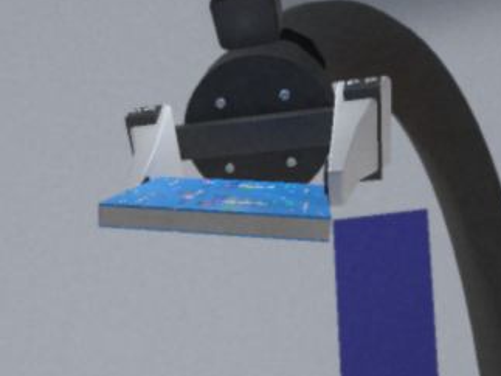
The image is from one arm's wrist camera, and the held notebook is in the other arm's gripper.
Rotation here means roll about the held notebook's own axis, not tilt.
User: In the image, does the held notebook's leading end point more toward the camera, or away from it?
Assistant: toward
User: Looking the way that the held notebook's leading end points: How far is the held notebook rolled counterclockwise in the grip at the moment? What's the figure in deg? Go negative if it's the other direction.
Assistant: +8
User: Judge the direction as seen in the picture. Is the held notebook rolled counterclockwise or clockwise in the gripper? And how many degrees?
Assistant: 8° clockwise
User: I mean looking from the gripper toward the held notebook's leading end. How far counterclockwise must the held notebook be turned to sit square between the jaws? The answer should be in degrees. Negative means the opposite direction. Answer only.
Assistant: -8
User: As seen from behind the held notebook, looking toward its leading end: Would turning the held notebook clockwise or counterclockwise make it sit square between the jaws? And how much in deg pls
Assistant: 8° clockwise
